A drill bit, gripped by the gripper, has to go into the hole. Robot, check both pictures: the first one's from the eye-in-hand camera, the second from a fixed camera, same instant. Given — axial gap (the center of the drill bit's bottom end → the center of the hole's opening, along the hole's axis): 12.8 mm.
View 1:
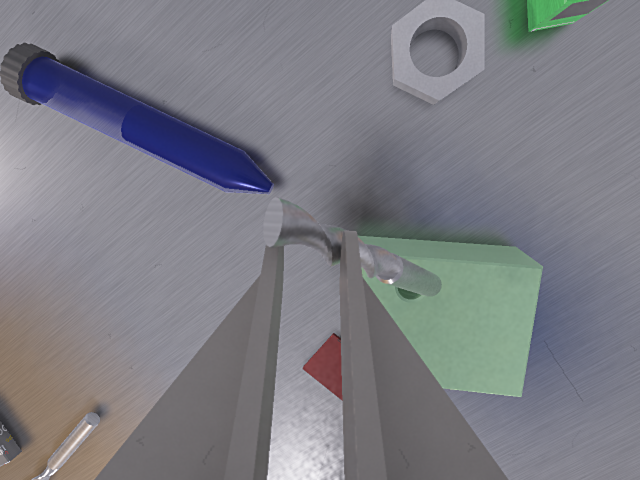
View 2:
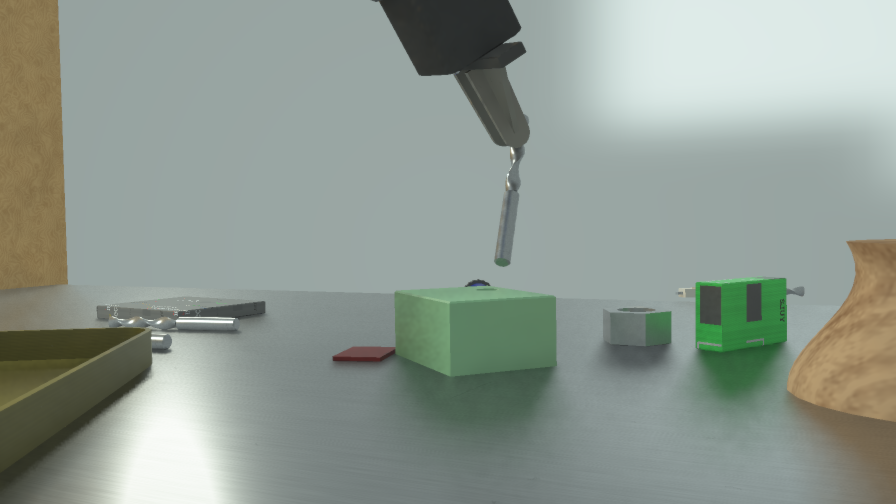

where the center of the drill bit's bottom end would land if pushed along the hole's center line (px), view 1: (426, 274)
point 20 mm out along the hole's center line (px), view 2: (486, 249)
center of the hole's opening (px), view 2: (487, 289)
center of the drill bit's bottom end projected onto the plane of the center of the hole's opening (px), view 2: (502, 289)

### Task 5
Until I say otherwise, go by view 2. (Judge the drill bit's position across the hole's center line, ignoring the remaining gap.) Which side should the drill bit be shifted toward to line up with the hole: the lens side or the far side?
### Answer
the far side

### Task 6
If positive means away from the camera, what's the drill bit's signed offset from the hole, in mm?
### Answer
-1.8 mm
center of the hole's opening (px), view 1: (411, 287)
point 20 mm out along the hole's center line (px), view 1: (415, 307)
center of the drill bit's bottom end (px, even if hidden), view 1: (430, 284)

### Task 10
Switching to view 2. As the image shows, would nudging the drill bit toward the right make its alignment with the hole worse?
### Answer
Yes

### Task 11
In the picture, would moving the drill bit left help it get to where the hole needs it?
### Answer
Yes
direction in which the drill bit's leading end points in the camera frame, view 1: [0.49, 0.20, 0.85]
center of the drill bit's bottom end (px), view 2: (501, 263)
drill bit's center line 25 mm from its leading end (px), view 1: (407, 275)

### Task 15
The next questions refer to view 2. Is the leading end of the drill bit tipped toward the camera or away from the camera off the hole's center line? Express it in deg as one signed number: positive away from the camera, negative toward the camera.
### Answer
-31

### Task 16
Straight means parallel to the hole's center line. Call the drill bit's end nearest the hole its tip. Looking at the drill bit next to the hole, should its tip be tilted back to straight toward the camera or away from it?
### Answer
Its tip should be tilted back away from the camera.

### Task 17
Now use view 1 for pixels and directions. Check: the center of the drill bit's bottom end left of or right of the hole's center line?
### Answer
right
